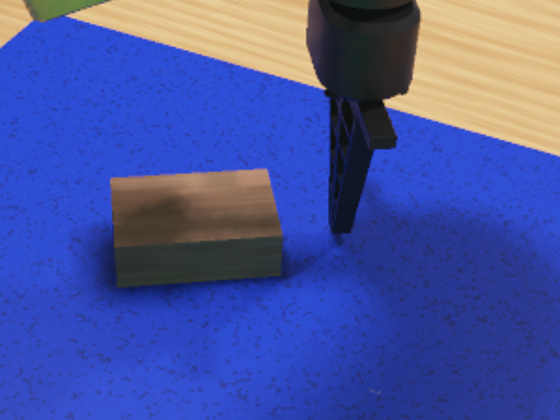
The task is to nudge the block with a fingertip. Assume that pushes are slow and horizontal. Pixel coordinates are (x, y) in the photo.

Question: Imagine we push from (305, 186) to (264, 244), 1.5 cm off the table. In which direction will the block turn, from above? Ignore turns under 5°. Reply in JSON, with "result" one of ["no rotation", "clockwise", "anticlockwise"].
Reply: {"result": "clockwise"}
